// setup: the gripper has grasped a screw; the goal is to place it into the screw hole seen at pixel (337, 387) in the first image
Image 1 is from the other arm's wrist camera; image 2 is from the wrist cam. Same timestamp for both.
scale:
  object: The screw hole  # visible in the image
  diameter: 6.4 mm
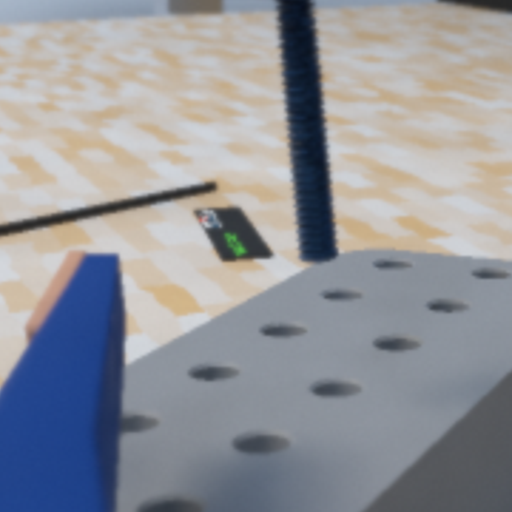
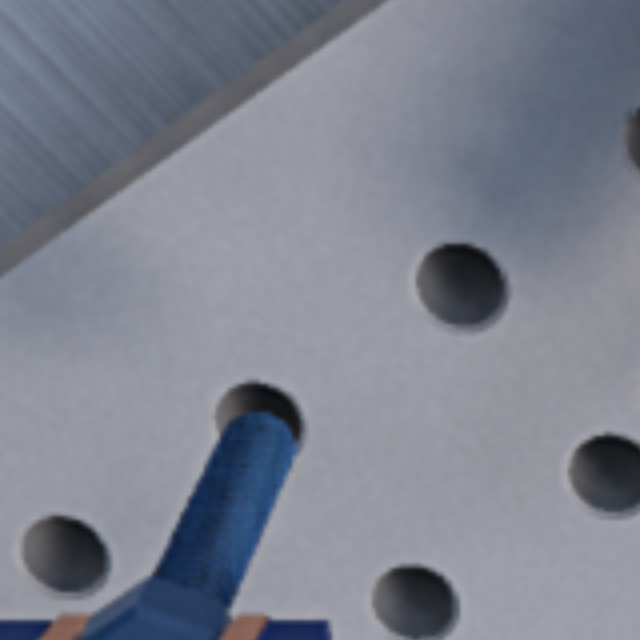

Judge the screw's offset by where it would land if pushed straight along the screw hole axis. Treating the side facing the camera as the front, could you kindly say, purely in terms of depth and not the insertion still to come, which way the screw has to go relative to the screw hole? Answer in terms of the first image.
Toward the back
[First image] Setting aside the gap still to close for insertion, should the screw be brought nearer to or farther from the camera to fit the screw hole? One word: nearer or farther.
farther
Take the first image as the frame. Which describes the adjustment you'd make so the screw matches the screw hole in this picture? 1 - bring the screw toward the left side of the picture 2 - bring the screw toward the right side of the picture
2
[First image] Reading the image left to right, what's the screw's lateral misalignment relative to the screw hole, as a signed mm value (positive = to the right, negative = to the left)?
-1.7 mm
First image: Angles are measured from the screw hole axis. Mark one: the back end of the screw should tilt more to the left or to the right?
right
